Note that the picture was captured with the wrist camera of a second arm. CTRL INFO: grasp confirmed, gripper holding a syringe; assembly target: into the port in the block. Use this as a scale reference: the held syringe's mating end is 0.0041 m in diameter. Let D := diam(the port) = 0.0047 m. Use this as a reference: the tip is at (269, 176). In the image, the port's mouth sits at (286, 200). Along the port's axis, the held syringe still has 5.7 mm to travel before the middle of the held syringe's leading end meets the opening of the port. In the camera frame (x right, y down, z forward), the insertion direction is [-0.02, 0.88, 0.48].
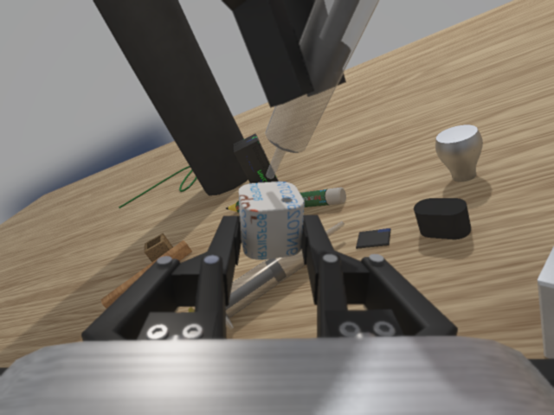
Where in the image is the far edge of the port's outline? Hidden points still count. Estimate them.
(286, 197)
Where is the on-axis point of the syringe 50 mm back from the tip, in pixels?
(319, 62)
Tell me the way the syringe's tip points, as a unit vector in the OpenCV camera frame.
[-0.34, 0.68, 0.65]
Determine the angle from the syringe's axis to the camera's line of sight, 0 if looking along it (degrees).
54 deg
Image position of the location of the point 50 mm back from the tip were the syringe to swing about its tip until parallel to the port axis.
(270, 44)
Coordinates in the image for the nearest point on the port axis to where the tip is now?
(287, 187)
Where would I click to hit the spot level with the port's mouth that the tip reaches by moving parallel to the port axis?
(269, 188)
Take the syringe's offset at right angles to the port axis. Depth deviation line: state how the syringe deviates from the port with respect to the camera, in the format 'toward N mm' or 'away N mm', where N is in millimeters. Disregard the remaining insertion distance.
away 10.8 mm
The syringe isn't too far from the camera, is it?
Yes, it is.
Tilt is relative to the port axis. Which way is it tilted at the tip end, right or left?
left
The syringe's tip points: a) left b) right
a
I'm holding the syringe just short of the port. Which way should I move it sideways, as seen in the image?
Right.
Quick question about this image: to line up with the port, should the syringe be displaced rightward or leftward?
It should be displaced rightward.
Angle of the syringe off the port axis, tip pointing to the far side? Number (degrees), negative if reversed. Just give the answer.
+15
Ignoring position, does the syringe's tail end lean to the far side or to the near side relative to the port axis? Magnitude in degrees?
near side, 15 deg
